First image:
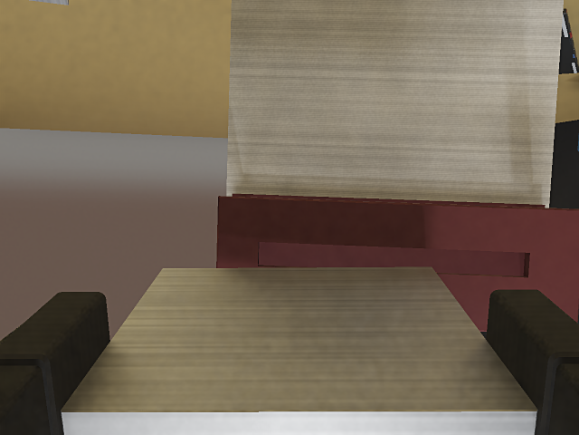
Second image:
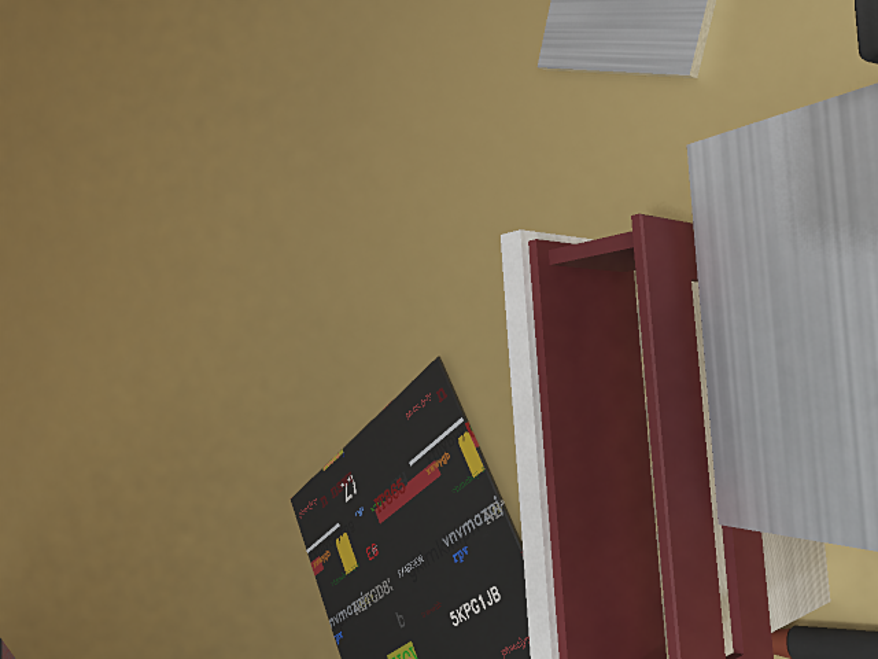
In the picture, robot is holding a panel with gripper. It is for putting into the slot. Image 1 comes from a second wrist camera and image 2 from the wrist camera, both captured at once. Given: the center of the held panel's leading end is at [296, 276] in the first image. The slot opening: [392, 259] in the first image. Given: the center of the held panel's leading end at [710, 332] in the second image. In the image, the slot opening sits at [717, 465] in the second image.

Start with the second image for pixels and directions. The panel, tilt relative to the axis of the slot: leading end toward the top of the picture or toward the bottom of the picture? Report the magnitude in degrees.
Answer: up, 3°
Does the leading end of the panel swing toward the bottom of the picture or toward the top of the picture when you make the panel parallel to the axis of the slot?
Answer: down
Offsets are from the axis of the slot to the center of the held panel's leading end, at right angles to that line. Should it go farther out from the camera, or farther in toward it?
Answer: Farther out from the camera, 5.4 mm.
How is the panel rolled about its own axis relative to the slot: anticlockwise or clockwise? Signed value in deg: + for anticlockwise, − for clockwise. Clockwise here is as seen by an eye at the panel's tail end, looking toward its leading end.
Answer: 2
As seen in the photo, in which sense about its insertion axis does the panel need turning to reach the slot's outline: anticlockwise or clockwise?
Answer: clockwise
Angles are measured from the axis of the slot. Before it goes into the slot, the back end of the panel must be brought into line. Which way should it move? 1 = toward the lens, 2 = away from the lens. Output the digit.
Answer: 2
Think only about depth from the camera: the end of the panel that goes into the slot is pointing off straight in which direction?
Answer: Away from the camera
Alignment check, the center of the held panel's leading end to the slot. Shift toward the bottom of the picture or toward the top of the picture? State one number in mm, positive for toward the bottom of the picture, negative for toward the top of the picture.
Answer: 24.2
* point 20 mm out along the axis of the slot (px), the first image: [405, 273]
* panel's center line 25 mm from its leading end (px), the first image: [297, 318]
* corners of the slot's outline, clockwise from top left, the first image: [258, 241], [530, 252], [528, 277], [257, 266]
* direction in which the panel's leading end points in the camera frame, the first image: [0.01, -0.24, 0.97]
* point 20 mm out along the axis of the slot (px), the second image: [828, 468]
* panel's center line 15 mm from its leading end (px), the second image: [784, 327]
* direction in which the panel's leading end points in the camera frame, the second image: [-0.53, 0.06, 0.84]
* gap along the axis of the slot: 3.7 mm
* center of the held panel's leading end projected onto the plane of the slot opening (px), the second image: [692, 334]
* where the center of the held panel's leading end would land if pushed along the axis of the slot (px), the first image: [297, 273]
